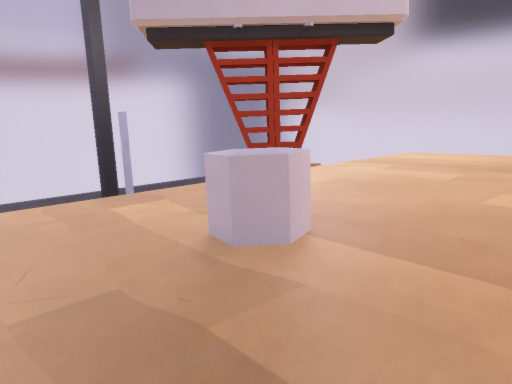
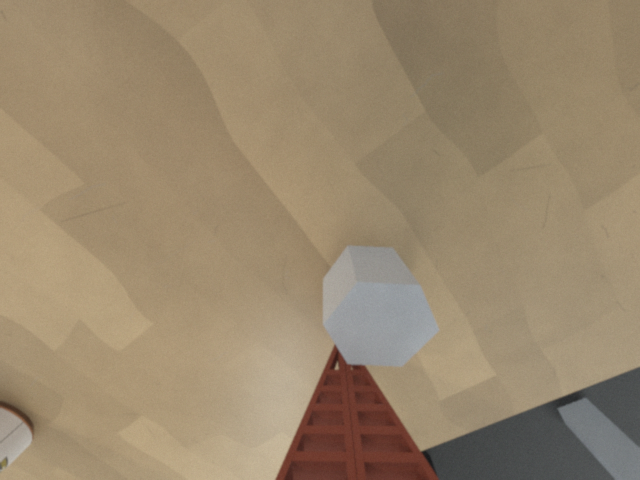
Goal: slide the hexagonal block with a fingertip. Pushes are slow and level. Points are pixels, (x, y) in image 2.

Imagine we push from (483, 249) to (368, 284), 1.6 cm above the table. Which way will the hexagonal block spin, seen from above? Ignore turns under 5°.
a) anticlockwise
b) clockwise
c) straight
a
